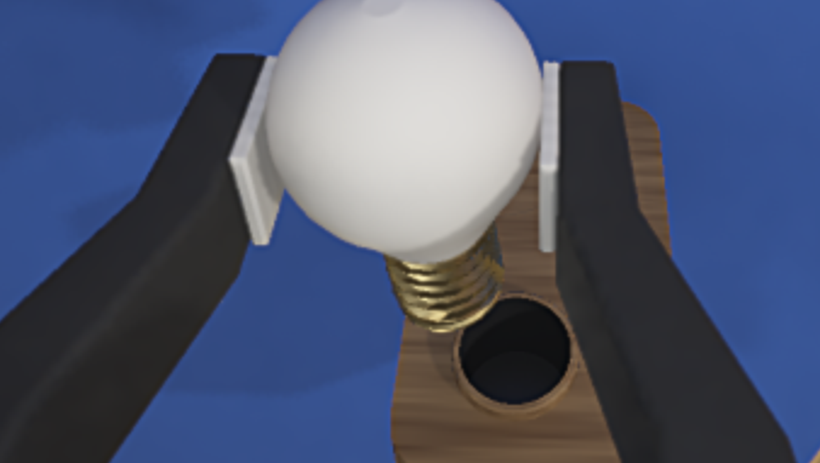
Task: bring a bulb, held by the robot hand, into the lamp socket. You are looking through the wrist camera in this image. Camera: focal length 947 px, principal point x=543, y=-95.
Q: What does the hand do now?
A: Swing the bulb's rear end 5° right, pivoting on its leading end. Shift the bulb 9.7 mm right. Then slide it straight in.
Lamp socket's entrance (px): x=515, y=348
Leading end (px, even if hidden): x=450, y=283
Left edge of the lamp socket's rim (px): x=459, y=353
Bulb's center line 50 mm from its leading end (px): x=390, y=37
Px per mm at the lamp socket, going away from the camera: 5.8
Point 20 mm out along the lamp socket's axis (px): x=513, y=275
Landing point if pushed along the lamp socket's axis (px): x=456, y=356
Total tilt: 5°
